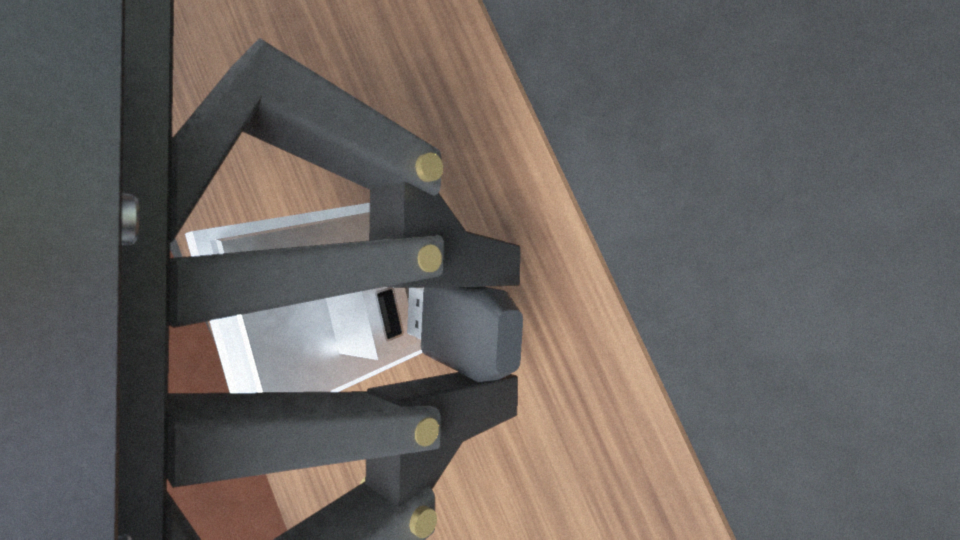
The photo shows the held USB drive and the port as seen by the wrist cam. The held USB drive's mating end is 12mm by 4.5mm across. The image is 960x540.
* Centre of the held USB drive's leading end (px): (415, 309)
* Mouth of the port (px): (389, 313)
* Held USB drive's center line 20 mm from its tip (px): (454, 323)
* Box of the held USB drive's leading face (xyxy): [406, 286, 424, 333]
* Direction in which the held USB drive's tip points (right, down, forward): [-0.54, -0.08, 0.84]
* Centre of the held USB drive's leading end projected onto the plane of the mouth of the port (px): (401, 309)
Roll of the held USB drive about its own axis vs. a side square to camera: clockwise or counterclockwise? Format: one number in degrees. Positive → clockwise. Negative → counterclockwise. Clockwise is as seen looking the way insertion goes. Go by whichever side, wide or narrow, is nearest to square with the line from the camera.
-19
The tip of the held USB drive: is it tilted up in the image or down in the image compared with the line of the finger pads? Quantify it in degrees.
4° up
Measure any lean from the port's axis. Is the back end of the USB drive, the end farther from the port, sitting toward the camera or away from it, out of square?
Toward the camera
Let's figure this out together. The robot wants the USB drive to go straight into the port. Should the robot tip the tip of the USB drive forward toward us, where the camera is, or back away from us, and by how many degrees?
Forward toward us, 11 degrees.
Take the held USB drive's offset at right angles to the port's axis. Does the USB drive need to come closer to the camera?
Yes.
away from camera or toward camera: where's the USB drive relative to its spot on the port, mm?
away from camera, 3.6 mm
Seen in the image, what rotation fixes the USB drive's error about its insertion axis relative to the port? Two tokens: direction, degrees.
anticlockwise 14
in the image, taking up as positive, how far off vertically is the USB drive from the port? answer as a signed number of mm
+1.3 mm
